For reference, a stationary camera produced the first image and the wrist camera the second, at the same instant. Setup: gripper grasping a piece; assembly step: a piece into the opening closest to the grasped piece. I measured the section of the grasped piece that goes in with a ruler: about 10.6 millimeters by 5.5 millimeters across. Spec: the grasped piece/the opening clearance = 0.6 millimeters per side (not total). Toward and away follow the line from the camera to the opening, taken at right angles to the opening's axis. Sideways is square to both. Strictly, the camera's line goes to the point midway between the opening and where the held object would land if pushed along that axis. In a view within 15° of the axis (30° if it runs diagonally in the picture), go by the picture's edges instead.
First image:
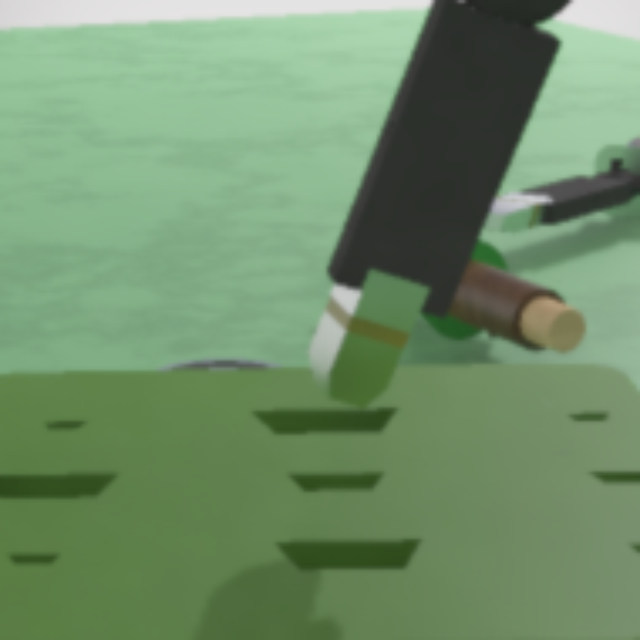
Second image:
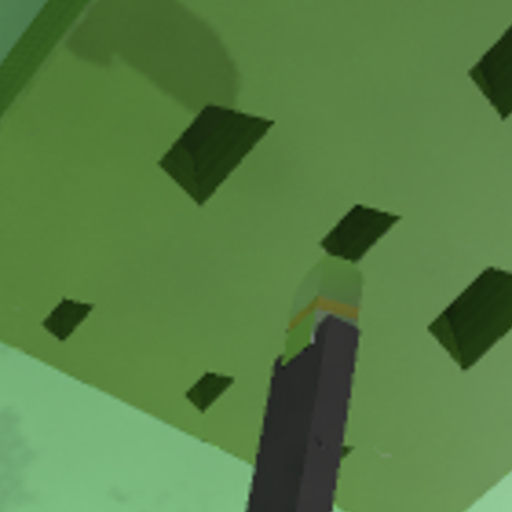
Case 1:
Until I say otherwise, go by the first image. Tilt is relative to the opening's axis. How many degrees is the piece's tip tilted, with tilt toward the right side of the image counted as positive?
-21°

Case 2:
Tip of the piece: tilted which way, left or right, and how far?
21° to the left

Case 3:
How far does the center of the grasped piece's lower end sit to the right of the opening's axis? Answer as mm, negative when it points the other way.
+0.6

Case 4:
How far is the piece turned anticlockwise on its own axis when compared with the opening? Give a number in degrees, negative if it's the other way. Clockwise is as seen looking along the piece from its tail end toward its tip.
+8

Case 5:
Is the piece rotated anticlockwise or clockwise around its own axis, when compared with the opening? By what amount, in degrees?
anticlockwise, 8 degrees

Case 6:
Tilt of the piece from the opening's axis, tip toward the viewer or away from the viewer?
away

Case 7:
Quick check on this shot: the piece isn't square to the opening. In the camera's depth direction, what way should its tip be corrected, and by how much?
Toward the camera, 2°

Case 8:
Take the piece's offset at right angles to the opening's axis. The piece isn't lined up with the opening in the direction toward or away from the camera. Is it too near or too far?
Too near

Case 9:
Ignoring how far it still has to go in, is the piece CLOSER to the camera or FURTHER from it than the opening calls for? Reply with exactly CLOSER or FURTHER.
CLOSER
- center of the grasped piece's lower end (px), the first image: (343, 398)
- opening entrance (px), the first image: (336, 481)
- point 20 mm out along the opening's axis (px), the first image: (339, 322)
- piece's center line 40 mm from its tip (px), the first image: (478, 66)
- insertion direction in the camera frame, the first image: [0.02, 0.90, 0.44]
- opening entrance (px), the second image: (355, 235)
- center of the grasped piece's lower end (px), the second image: (329, 267)
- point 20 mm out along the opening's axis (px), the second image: (379, 324)
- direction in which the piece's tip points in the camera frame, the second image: [0.26, -0.85, 0.46]
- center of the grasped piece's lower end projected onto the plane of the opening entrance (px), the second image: (315, 212)
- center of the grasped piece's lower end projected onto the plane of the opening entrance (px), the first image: (341, 500)

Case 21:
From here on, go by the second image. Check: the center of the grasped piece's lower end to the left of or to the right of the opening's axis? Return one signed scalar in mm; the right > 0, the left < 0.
-4.8

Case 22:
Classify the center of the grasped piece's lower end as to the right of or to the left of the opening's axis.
left
